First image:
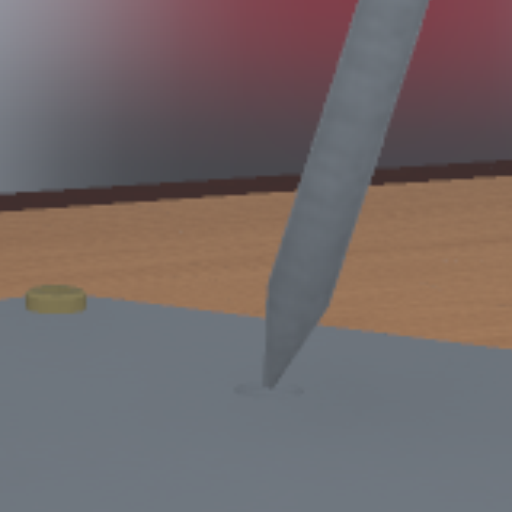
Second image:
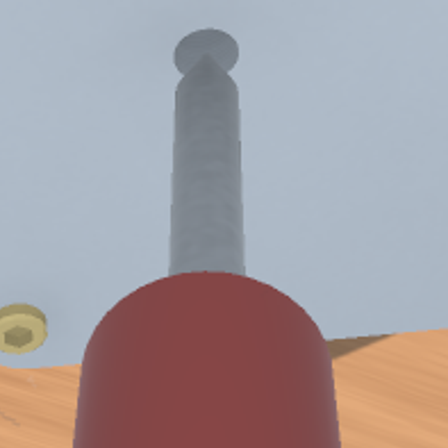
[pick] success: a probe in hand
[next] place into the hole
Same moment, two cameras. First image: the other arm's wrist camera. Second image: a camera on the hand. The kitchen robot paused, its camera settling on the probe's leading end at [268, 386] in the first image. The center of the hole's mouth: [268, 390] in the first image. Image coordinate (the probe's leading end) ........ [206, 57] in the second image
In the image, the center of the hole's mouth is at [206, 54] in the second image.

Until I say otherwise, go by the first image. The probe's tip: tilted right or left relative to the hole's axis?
Left
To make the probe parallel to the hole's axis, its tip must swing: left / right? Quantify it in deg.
Right, 16°
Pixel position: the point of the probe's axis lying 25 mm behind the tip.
[382, 35]
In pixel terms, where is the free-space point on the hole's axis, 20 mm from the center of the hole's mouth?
[273, 96]
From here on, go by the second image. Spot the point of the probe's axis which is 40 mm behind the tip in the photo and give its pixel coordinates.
[206, 366]
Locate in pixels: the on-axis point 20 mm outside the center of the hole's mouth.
[245, 248]
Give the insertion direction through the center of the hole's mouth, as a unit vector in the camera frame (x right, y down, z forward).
[-0.13, -0.62, 0.78]
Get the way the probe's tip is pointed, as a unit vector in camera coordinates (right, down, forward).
[0.00, -0.40, 0.92]
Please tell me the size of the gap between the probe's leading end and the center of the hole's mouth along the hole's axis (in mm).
0.2 mm
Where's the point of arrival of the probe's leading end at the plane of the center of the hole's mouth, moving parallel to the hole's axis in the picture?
[206, 55]
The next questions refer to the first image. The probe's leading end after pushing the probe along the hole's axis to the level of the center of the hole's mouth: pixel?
[268, 390]
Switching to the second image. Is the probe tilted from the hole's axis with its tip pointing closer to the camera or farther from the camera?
Farther
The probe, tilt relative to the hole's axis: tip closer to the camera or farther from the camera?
Farther
